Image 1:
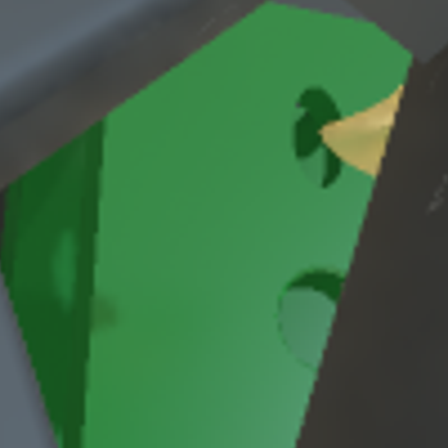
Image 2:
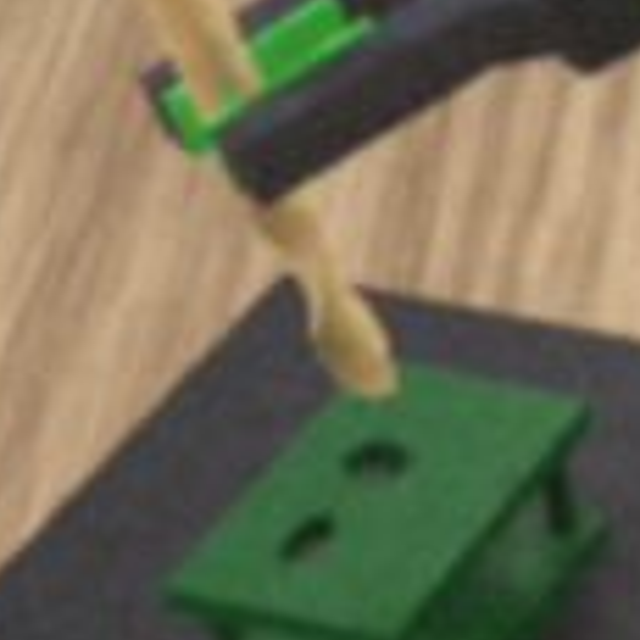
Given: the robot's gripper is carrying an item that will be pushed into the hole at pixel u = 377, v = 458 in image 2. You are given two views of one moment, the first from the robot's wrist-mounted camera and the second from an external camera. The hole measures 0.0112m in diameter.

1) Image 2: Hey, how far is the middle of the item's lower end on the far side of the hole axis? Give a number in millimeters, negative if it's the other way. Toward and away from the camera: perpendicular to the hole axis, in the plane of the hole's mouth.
-11.3

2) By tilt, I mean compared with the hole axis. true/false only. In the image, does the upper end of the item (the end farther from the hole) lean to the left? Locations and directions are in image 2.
true

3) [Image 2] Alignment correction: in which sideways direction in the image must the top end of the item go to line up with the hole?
Right

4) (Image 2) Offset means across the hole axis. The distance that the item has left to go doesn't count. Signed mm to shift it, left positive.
1.3 mm
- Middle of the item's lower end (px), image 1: (361, 152)
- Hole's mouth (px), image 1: (326, 317)
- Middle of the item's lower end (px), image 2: (369, 384)
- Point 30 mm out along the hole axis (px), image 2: (343, 303)
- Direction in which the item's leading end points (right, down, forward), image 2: [0.25, 0.66, 0.71]
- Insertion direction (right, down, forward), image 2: [0.06, 0.73, 0.68]
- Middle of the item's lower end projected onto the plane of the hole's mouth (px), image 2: (393, 496)
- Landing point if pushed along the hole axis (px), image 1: (261, 242)

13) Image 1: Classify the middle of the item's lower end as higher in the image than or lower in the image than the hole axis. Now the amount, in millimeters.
Higher, 11.3 mm

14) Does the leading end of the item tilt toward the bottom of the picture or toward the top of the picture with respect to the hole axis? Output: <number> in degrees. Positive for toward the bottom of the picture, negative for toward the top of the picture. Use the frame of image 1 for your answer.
0

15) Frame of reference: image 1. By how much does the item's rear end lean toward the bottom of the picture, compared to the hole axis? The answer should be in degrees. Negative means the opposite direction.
0
